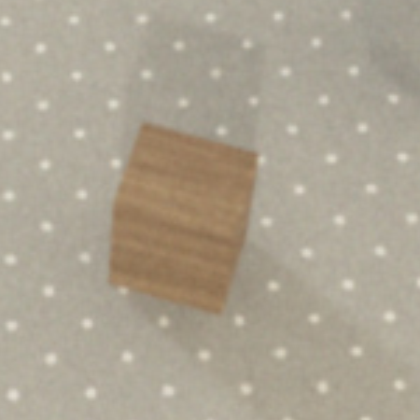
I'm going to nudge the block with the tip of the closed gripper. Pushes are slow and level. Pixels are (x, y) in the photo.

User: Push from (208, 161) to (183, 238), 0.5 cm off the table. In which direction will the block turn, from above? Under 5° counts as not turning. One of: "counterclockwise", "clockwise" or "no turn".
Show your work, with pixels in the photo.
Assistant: In the photo, it goes mostly down.
The center of mass is at (182, 219). Projected to the push's height, it's at (178, 252).
The push's line passes through the center of mass.
Pushing down, through the center of mass, slides it with almost no turn.
Answer: no turn
